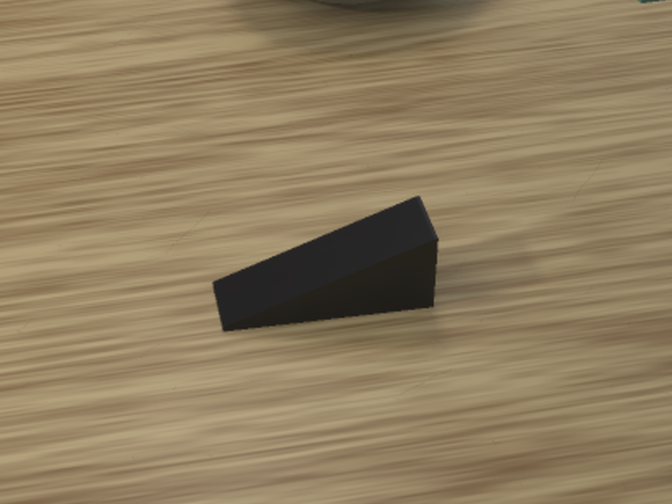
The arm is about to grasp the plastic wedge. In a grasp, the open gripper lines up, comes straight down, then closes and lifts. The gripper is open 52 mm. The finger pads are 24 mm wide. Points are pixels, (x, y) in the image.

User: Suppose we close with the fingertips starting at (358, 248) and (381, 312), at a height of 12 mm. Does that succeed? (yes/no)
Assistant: yes
